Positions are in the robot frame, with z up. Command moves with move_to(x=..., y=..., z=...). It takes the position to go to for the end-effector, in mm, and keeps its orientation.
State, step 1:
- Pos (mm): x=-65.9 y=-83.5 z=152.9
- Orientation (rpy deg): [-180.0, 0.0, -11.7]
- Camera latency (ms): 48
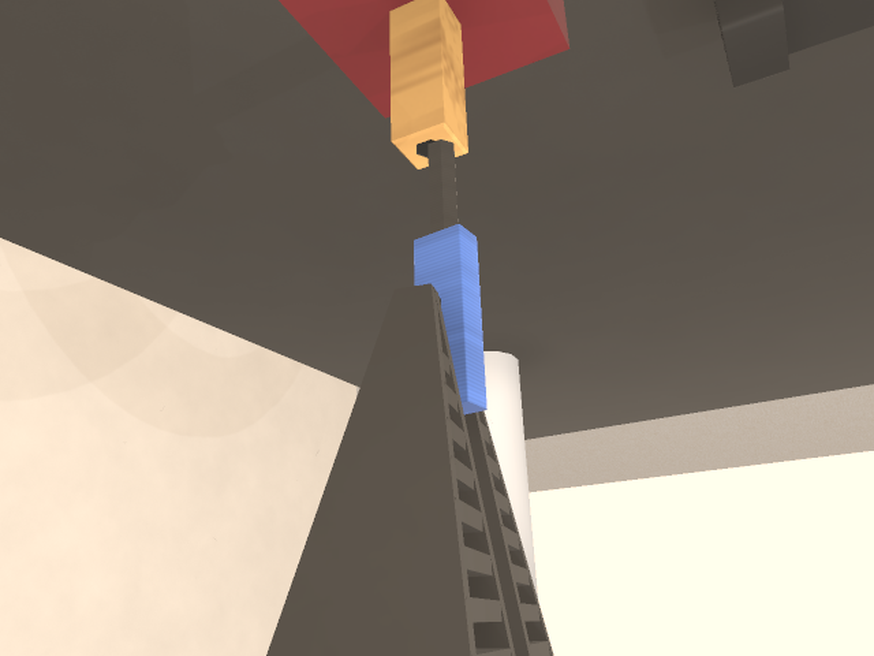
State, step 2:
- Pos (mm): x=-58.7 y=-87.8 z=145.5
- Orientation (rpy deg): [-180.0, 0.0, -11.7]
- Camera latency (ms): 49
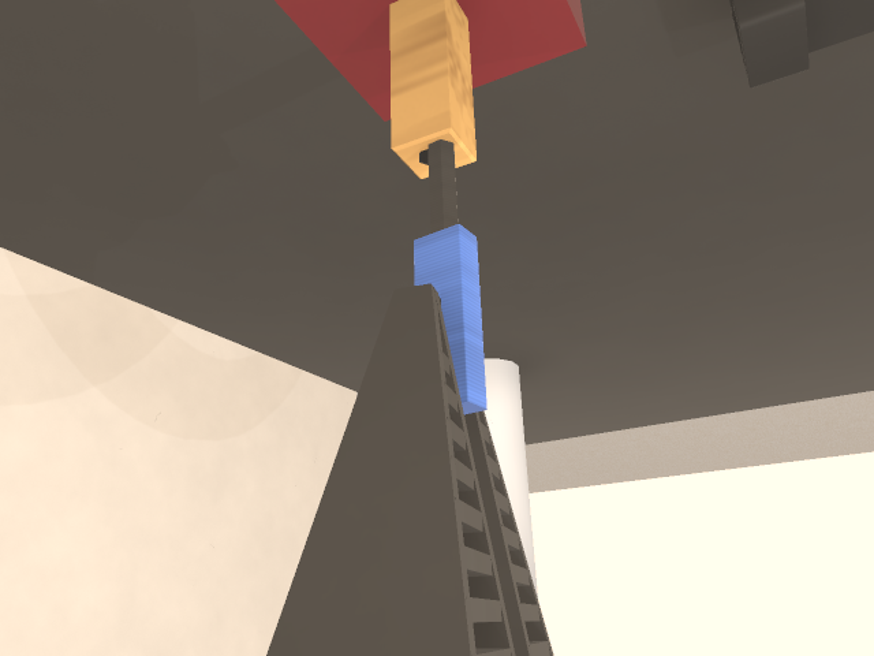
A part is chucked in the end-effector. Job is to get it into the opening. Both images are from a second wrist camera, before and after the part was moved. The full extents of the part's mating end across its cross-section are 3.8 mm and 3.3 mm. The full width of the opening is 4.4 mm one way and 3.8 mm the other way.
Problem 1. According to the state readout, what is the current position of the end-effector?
x=-58.7 y=-87.8 z=145.5
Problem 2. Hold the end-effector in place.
move_to(x=-58.7, y=-87.8, z=145.5)
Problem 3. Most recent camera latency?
49 ms
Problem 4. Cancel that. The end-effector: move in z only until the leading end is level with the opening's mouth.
move_to(x=-58.7, y=-87.8, z=145.3)
